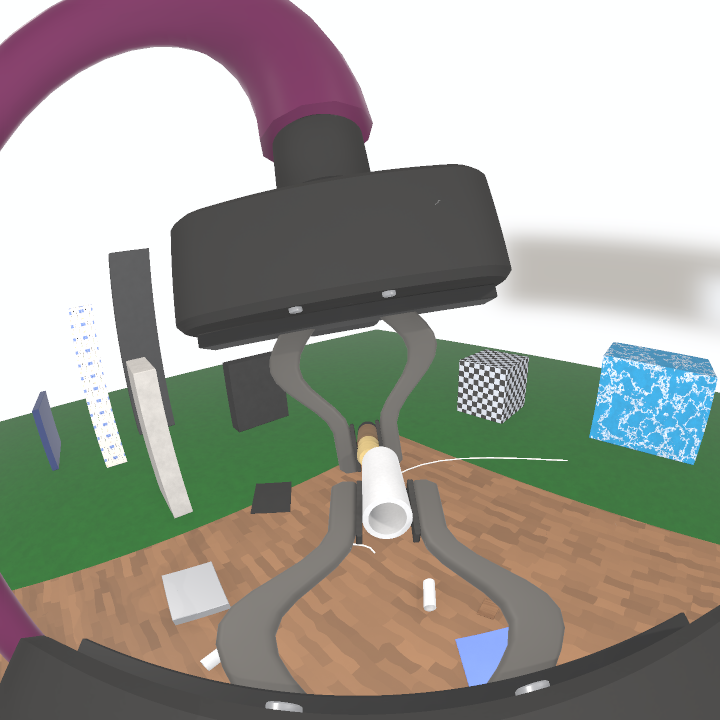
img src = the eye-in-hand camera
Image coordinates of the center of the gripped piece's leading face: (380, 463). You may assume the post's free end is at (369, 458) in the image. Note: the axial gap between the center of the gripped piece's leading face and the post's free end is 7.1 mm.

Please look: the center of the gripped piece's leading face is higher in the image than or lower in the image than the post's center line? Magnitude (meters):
Higher, 0.0001 m
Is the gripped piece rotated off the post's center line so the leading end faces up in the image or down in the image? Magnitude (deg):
Up, 9°
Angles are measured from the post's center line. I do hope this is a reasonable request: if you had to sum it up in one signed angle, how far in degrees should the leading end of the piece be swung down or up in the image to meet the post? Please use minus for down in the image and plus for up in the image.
-9°
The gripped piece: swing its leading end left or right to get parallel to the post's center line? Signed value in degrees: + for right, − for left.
1
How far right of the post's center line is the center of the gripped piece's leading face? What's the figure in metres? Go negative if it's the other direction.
0.0038
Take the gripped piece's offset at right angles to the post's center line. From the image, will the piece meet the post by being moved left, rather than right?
Yes
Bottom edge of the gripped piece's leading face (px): (380, 479)
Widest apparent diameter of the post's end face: 20 px
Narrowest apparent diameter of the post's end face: 19 px
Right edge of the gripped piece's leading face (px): (398, 462)
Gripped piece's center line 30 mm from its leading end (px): (385, 504)
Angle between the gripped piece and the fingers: 19°
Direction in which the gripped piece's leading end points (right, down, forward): [0.00, -0.11, 0.99]
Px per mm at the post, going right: 2.7
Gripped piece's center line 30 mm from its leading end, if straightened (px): (385, 489)
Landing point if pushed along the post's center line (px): (379, 458)
